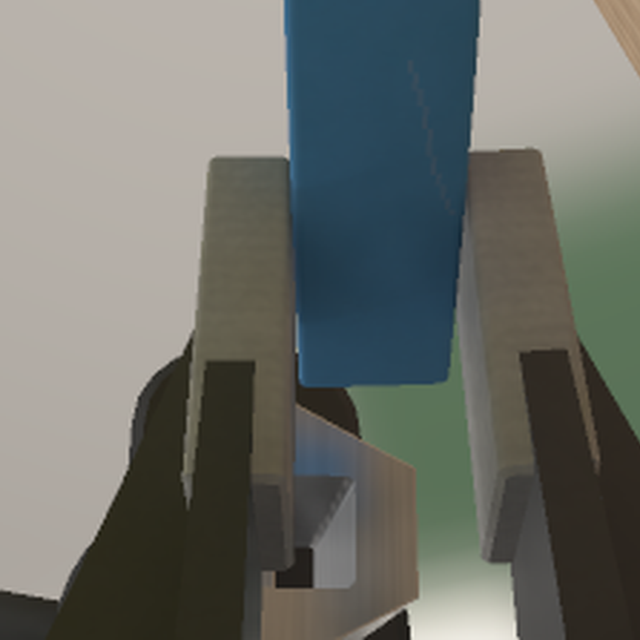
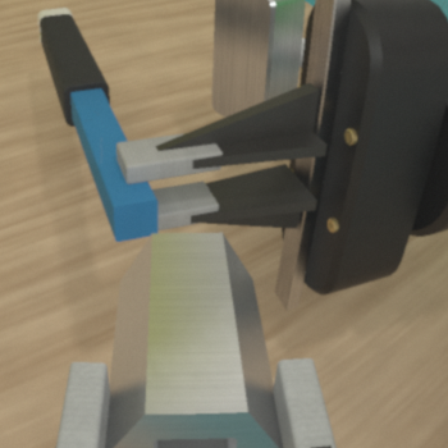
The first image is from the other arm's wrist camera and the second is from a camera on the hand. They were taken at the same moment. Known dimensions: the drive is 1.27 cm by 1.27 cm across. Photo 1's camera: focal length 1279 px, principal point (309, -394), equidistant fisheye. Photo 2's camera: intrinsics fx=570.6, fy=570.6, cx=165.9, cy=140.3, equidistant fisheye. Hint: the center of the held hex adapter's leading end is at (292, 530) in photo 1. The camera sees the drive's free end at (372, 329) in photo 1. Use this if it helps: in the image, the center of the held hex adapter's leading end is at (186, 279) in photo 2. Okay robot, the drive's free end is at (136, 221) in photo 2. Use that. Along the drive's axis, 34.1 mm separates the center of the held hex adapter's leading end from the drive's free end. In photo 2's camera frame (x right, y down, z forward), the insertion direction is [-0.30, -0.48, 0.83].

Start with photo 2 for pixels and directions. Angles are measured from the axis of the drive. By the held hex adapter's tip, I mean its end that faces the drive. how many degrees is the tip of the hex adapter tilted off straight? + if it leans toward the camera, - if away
-11.2°

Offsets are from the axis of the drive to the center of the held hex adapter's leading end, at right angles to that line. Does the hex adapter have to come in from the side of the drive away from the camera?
No

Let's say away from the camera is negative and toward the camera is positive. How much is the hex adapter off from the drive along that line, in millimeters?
+6 mm

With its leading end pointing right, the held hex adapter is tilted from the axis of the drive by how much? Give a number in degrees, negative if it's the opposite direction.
14.5

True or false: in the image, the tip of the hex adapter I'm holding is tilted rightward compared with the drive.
True

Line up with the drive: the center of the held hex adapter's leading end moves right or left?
left

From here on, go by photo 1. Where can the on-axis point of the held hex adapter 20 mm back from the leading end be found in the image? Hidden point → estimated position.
(280, 558)

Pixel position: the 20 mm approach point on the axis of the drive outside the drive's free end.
(369, 442)

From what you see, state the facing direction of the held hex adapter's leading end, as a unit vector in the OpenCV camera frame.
[0.08, -0.78, -0.62]

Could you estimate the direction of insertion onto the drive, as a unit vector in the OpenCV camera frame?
[-0.02, -0.93, -0.36]

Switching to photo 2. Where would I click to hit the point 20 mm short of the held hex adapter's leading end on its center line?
(189, 340)

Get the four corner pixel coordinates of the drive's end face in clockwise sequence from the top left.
(113, 207), (158, 199), (158, 234), (115, 242)

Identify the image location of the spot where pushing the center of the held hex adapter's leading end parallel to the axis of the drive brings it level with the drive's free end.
(146, 197)

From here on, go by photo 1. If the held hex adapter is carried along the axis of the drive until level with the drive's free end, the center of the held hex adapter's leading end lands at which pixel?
(281, 357)
